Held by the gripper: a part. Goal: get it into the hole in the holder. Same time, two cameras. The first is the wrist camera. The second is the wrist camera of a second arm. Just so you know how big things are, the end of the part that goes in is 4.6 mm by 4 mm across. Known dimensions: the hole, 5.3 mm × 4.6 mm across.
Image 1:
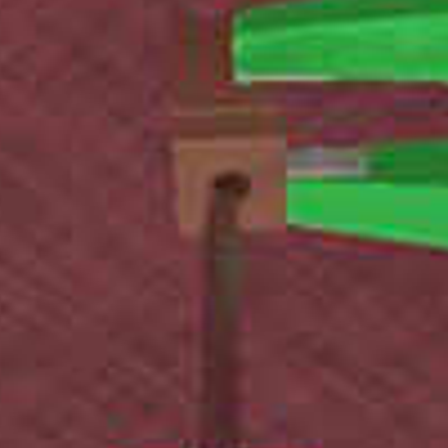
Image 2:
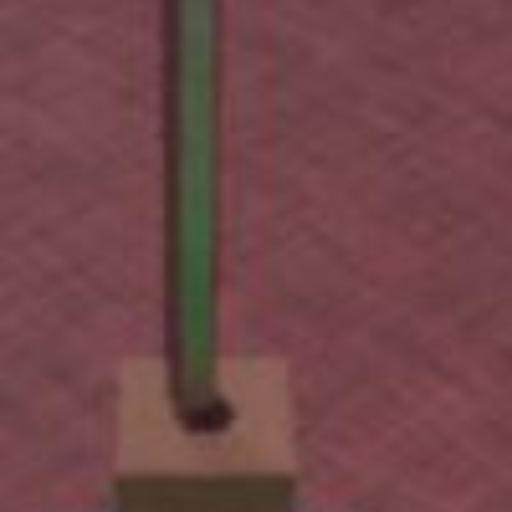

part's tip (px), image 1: (222, 199)
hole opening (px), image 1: (231, 188)
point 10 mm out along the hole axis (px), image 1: (235, 234)
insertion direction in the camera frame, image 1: [-0.02, -0.66, 0.75]
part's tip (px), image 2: (191, 396)
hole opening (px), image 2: (204, 412)
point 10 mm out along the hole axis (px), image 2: (204, 325)
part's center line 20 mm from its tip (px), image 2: (191, 205)
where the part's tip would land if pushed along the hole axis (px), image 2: (191, 402)
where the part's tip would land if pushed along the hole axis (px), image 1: (222, 195)
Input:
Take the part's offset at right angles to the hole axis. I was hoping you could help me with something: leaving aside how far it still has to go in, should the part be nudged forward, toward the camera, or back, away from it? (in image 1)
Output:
forward
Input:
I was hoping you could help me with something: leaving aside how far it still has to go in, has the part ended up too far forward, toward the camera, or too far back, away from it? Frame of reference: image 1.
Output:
back
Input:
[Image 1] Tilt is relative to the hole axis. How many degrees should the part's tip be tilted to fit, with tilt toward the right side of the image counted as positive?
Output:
-3°
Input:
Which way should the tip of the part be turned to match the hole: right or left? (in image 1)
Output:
Left
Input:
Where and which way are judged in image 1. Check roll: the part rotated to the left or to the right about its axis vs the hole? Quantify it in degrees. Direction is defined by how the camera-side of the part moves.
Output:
Hard to tell from this view: somewhere between 25 deg left and 6 deg right. A closer look or another angle would help.
